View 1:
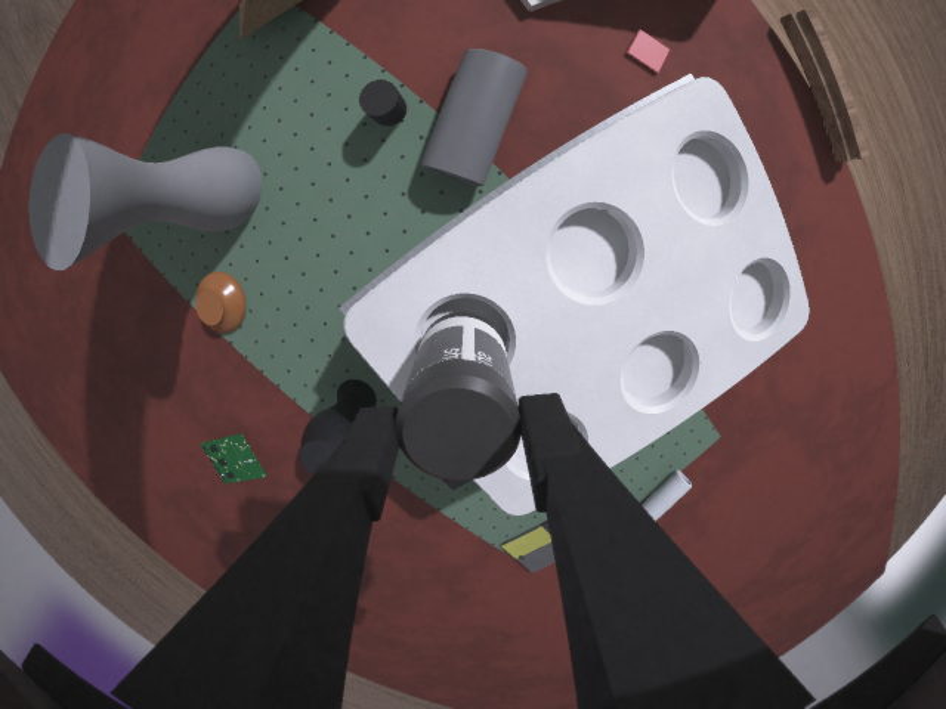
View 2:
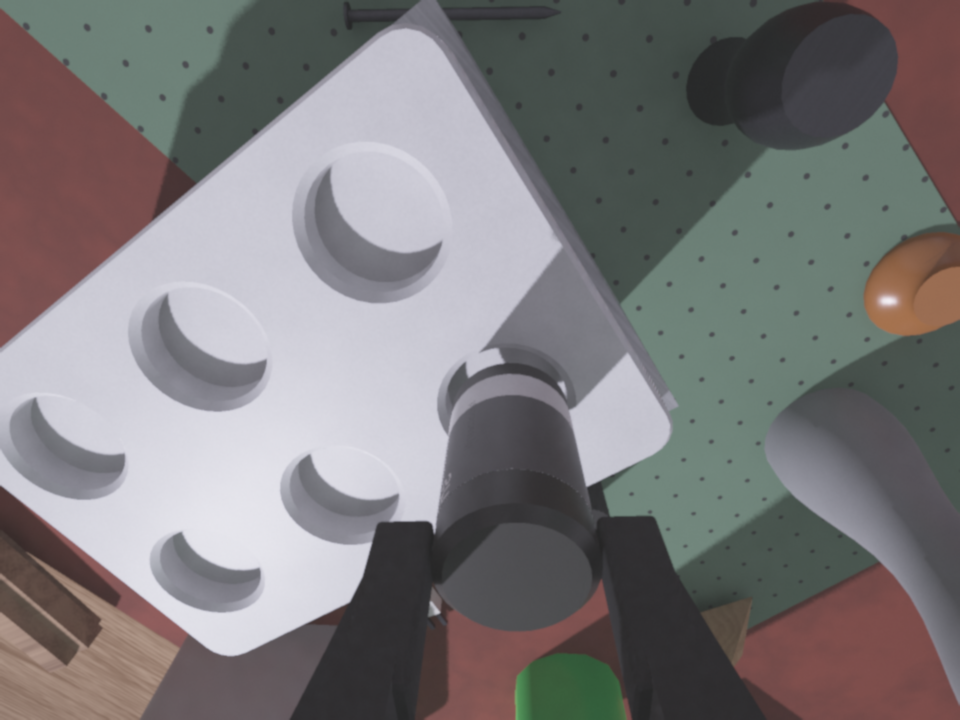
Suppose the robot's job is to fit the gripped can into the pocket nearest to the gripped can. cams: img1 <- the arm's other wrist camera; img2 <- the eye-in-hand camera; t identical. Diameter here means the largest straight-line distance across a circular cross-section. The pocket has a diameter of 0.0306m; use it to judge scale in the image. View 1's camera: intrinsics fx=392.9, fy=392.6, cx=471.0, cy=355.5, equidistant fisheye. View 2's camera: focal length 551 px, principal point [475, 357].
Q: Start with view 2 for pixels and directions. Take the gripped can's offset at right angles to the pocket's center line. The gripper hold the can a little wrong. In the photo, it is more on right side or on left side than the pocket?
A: Right side
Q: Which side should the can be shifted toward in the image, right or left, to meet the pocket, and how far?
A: Left, 1 mm
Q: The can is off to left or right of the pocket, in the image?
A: Right
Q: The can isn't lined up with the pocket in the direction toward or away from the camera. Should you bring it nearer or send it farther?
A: Farther
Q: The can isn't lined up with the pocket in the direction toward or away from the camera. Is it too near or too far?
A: Too near
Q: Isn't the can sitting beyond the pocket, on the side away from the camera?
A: No
